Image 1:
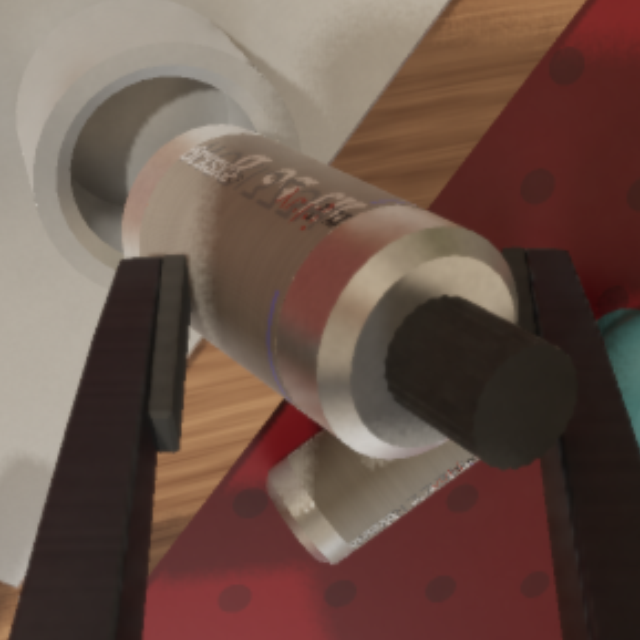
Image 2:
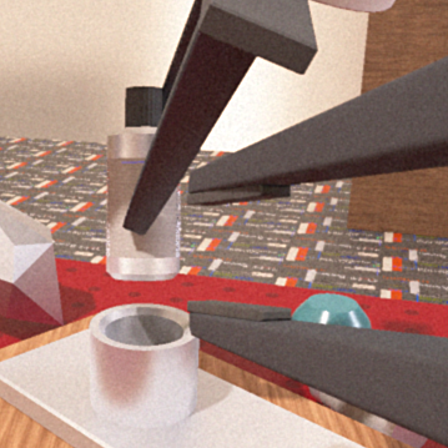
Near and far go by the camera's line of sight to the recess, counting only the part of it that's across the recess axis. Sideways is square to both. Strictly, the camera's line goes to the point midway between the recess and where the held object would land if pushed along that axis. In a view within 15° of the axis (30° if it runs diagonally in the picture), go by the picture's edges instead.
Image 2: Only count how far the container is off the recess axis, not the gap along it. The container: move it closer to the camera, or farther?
Closer
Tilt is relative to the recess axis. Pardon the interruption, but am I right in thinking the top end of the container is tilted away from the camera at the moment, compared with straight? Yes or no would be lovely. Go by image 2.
Yes
